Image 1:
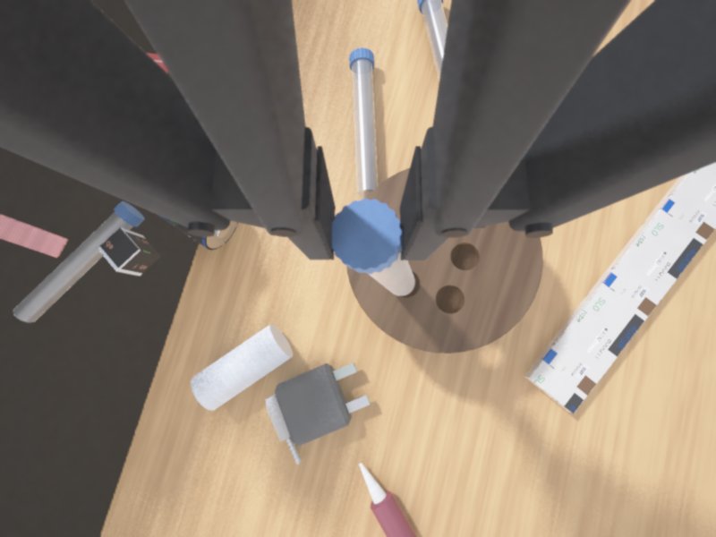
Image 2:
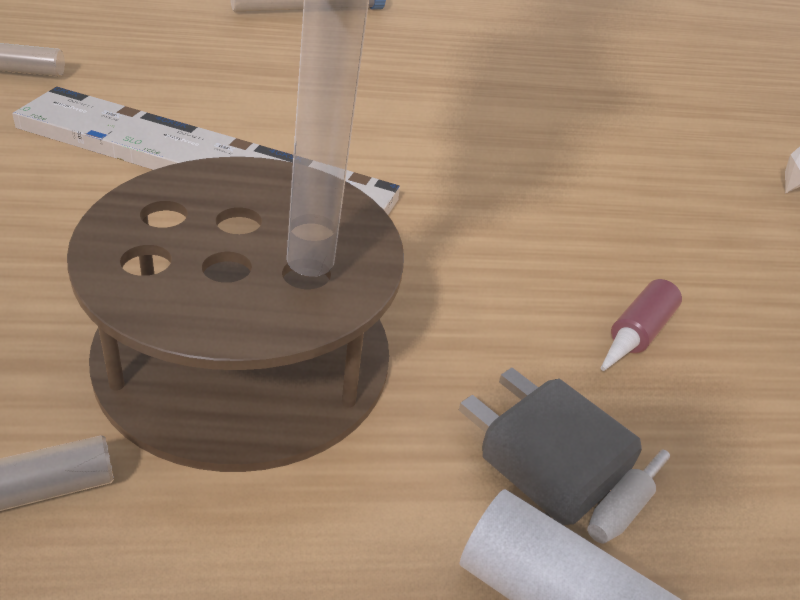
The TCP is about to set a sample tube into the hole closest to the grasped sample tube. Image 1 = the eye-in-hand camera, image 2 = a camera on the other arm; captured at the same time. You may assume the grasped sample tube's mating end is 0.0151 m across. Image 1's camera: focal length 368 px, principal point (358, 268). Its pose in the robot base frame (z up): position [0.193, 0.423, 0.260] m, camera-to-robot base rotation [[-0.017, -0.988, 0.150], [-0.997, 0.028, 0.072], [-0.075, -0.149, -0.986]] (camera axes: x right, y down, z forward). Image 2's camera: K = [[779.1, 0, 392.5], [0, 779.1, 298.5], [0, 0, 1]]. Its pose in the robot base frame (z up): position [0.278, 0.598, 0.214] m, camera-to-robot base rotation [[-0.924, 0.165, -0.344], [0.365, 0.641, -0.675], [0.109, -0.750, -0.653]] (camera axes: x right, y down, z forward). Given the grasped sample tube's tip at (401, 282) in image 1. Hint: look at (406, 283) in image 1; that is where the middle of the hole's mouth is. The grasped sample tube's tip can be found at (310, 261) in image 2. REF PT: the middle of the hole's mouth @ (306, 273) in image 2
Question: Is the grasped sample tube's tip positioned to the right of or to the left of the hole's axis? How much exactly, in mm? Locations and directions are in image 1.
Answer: 3.1 mm left

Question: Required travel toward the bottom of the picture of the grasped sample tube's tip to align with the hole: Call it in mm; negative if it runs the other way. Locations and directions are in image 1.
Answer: -0.1

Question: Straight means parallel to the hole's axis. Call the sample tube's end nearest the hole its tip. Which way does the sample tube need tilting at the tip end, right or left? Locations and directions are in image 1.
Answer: Left

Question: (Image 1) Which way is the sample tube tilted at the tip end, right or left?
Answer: Right

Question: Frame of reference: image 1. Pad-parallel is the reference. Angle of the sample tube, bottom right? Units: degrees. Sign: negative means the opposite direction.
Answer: +10
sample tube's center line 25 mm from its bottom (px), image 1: (396, 276)
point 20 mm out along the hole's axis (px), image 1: (408, 279)
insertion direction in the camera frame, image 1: [0.08, 0.15, 0.99]
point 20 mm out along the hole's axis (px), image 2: (309, 223)
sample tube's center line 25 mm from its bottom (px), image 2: (316, 201)
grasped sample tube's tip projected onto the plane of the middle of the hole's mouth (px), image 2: (309, 279)
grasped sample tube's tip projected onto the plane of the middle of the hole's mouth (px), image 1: (400, 283)

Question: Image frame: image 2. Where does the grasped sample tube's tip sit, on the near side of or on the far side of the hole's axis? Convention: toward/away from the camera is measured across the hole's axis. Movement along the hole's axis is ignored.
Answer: near side
